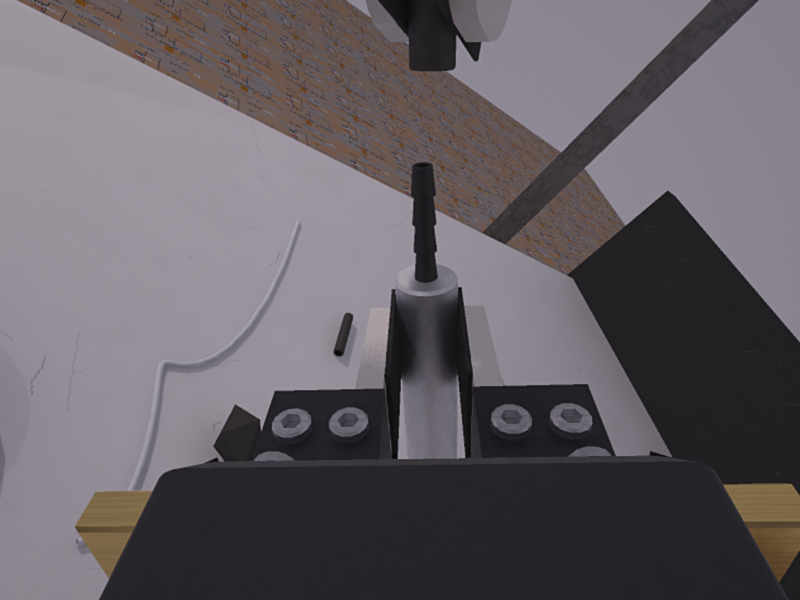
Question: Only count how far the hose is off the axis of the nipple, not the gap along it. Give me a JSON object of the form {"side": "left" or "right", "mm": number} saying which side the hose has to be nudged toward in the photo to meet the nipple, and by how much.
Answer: {"side": "left", "mm": 2.0}

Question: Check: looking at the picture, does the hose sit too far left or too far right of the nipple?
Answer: Too far right

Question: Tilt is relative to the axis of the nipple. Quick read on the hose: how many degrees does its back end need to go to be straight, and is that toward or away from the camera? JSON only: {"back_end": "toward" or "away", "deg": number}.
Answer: {"back_end": "toward", "deg": 5}

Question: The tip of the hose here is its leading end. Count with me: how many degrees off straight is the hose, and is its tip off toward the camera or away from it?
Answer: 5 degrees, toward the camera.

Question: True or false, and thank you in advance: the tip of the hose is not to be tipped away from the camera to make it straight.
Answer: False

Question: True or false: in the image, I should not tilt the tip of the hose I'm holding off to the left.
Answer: True

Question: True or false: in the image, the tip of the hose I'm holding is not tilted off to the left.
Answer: False
